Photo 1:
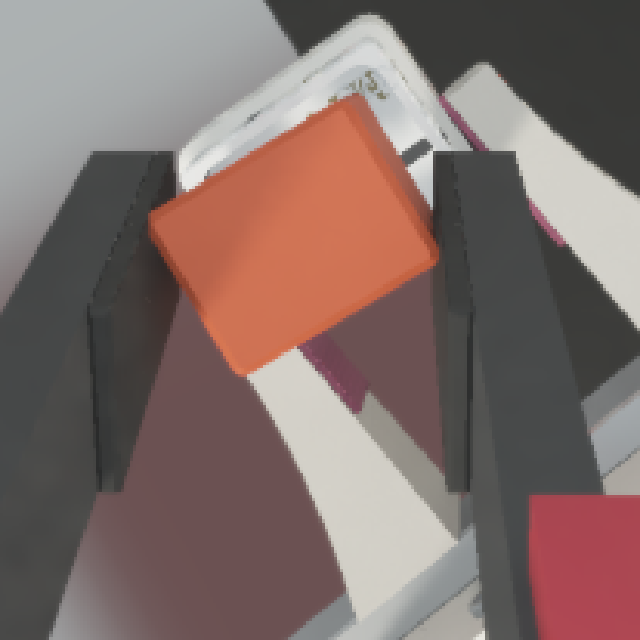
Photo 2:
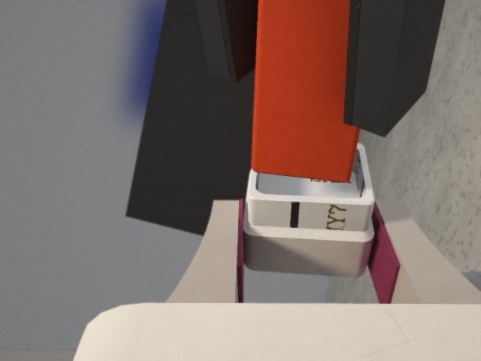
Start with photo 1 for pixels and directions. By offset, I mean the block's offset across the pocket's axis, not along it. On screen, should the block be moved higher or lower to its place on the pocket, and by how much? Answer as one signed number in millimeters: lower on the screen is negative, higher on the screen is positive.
+1 mm
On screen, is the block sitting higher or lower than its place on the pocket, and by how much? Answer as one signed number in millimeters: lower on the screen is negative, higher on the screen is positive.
-1 mm
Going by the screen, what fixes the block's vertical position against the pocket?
Bring it higher
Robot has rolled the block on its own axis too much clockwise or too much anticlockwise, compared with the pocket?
clockwise
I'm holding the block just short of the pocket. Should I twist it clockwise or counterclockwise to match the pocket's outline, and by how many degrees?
Counterclockwise, 4.2 degrees.
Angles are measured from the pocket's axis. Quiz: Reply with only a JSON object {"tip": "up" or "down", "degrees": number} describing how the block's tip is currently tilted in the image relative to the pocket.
{"tip": "down", "degrees": 5.8}
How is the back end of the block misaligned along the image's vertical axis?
Tilted up
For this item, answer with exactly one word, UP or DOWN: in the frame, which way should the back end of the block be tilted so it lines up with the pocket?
DOWN
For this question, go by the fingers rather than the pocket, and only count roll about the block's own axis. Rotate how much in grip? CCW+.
-31.1°
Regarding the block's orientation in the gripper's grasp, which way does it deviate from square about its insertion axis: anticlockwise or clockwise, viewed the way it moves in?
Anticlockwise
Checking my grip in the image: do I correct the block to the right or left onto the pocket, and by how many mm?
Right, 2 mm
